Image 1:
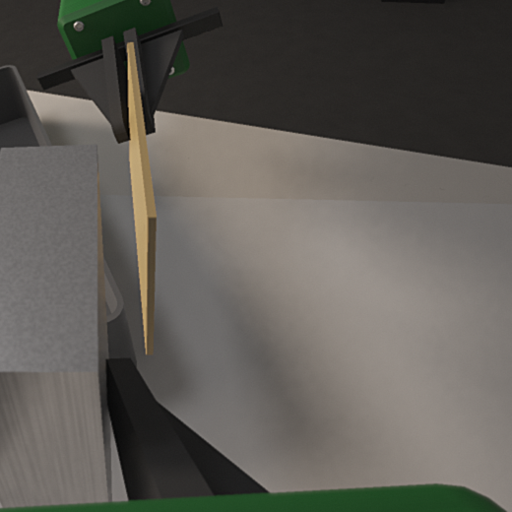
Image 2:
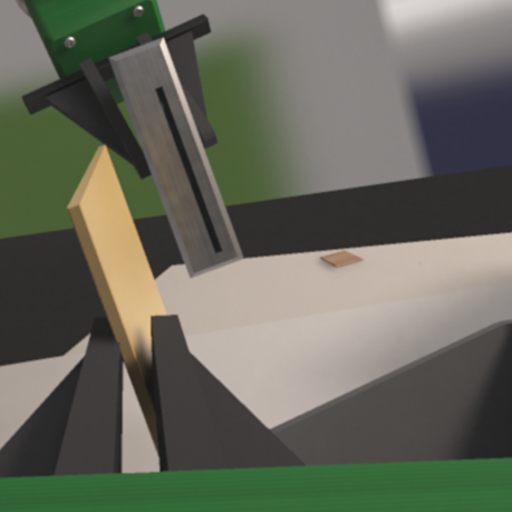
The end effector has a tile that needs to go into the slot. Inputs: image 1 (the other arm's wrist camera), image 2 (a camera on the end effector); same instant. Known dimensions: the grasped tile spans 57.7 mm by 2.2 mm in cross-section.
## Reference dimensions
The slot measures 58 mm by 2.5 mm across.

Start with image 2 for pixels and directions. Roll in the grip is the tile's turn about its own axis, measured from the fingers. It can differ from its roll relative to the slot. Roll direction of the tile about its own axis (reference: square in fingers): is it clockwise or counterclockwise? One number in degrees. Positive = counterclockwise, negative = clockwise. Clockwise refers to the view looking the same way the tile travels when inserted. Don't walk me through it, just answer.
18

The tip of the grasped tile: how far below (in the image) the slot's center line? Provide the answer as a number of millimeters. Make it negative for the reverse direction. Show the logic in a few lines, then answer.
Tip at (132,229), slot at (189,170)
Gap along the axis ≈ 3.8 mm
Pushed straight in, it lands at (132,226)
Its miss has a component of 56.2 px down in the image
Scale that way ≈ 3.02 px/mm
Offset = 56.2 / 3.02 = 18.6 mm
So: 18.6

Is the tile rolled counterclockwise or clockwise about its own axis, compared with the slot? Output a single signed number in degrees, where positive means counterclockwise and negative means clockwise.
0
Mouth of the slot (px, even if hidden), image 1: (57,281)
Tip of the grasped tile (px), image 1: (150,295)
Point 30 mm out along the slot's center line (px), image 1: (63,201)
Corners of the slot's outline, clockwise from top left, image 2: (155,88), (162,86), (222,251), (215,253)
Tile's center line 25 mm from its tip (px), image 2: (132,251)
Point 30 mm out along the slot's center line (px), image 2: (200,185)
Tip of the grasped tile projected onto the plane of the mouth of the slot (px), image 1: (151,307)
